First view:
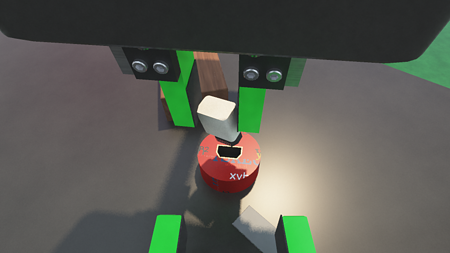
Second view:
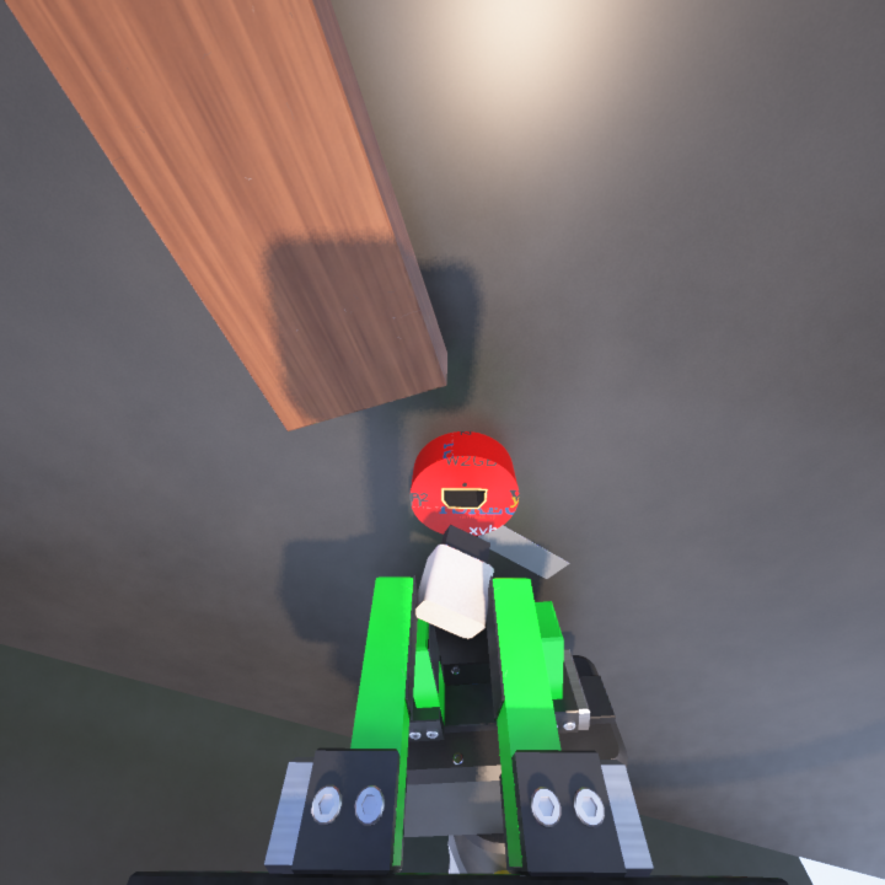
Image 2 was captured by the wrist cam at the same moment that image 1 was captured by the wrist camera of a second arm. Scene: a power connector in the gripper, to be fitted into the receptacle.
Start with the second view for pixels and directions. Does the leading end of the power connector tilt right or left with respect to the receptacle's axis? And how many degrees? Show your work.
Leading end at (465, 539)
30 mm back along its center line: (448, 619)
If it were straight, that would be at (468, 617)
The difference has a component of 20.7 px left
At about 3.33 px/mm, that's 20.7 / 3.33 = 6.2 mm
Its rear end leans asin(6.2 / 30) = 12° that way, so its leading end points right
Final answer: Right, 12°

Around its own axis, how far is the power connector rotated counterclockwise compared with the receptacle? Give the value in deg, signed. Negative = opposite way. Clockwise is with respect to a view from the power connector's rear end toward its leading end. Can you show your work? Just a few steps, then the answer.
Across its leading end, its midline runs from (445, 530) to (484, 548)
Matched to the receptacle, that would run from (443, 535) to (487, 543)
So it's rolled about 24° clockwise
Final answer: -24

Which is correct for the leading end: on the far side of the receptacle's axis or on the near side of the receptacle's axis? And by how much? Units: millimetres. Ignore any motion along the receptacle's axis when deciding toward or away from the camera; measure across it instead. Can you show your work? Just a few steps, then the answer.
The second view: leading end at (465, 539), receptacle at (464, 498)
The first view: leading end at (228, 138), receptacle at (229, 152)
Let g be the gap along the axis, d the offset away from the second view's camera, and s the offset to the right in the second view
s ≈ -0.2 mm
In the second view it looks 14.7 mm out along the axis: 0.68 g + 0.74 d = 14.7
In the first view it looks 8.5 mm out along the axis: 0.57 g - 0.82 d - 0.06 s = 8.5
Solving: g = 18.7 mm, d = 2.7 mm
Final answer: Far side, 2.7 mm

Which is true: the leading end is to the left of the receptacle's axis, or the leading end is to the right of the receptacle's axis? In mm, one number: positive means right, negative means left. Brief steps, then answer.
Leading end at (465, 539), receptacle at (464, 498)
Gap along the axis ≈ 18.7 mm
Pushed straight in, it lands at (463, 503)
Its miss has a component of 0.5 px left
Scale that way ≈ 2.48 px/mm
Offset = 0.5 / 2.48 = 0.2 mm
Final answer: -0.2

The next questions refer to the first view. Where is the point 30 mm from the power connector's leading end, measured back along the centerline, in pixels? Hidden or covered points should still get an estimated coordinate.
(215, 107)

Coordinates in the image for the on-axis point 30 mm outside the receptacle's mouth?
(228, 123)

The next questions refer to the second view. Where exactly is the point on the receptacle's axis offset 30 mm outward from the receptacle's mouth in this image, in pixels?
(466, 560)

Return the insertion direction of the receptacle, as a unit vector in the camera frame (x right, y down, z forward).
[0.02, -0.56, 0.83]

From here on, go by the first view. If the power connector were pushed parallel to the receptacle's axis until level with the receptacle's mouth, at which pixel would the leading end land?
(228, 155)

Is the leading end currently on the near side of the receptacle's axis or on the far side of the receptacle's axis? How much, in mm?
Near side, 2.7 mm
